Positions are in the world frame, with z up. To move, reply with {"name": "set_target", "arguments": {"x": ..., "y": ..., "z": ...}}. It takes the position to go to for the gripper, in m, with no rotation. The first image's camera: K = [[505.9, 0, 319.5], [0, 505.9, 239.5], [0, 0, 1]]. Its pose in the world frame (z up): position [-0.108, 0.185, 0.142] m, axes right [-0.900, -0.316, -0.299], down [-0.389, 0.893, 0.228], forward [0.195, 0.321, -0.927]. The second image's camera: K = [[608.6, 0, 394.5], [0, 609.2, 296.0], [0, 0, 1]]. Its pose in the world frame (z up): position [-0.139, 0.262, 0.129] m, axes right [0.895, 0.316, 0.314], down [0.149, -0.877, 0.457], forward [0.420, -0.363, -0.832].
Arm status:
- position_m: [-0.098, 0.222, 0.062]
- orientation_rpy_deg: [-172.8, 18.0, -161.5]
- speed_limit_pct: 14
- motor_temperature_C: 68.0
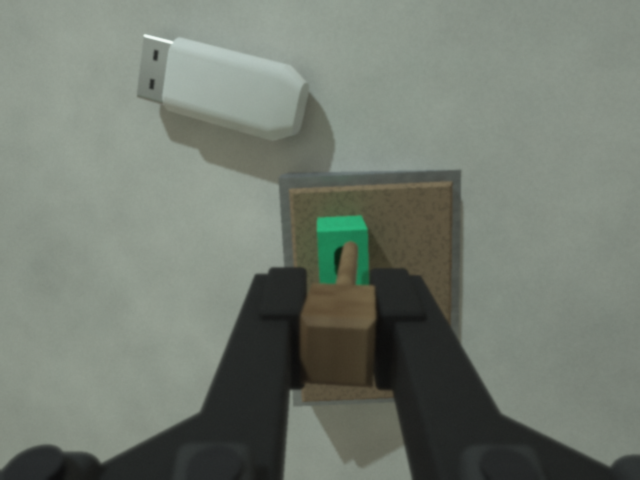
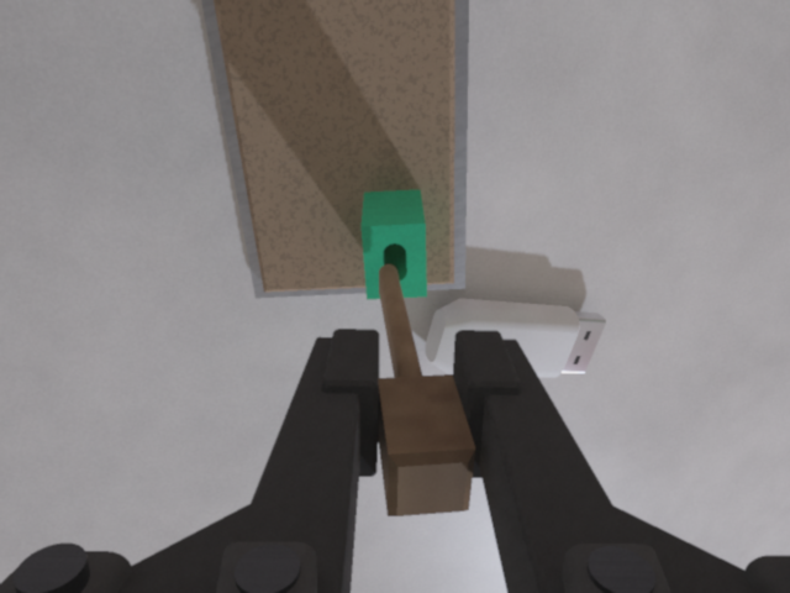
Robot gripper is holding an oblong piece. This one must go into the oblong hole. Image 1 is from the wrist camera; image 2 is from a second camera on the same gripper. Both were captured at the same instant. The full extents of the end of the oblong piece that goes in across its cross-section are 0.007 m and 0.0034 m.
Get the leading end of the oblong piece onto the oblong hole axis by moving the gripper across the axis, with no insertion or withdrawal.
{"name": "set_target", "arguments": {"x": -0.098, "y": 0.225, "z": 0.062}}
